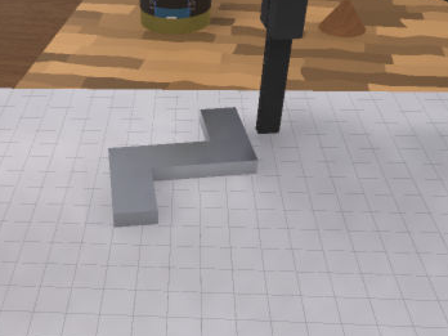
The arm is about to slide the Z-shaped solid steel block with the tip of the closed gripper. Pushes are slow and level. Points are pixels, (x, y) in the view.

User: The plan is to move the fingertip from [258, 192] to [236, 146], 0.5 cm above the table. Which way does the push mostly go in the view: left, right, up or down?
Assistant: up

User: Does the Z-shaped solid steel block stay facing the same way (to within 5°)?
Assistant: No.
